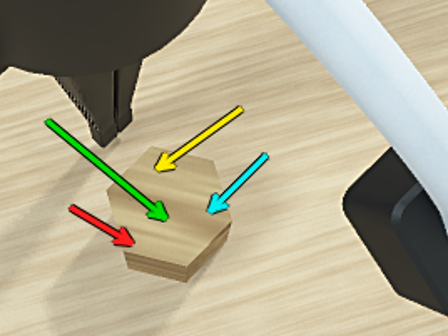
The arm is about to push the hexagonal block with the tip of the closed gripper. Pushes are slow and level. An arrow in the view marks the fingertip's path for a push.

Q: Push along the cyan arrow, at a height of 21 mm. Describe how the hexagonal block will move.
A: It slides, and turns clockwise by about 15° (seen from above).
